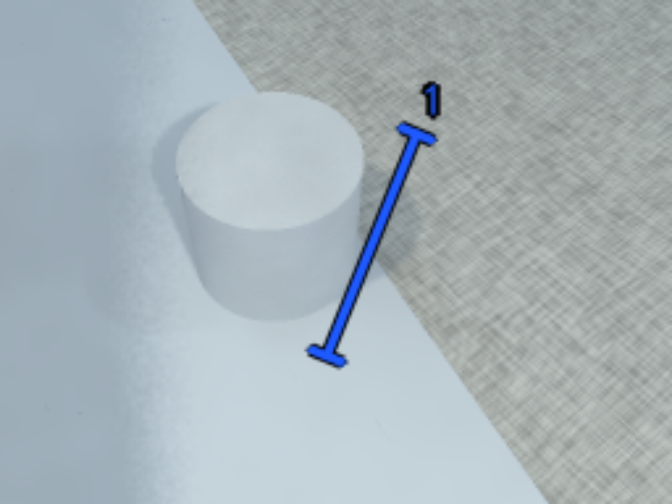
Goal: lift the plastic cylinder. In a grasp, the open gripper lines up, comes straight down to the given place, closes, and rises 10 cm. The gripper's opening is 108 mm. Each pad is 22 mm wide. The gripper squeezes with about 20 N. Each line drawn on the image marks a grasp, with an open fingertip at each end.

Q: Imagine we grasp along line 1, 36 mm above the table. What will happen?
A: It slips out as the fingers close.
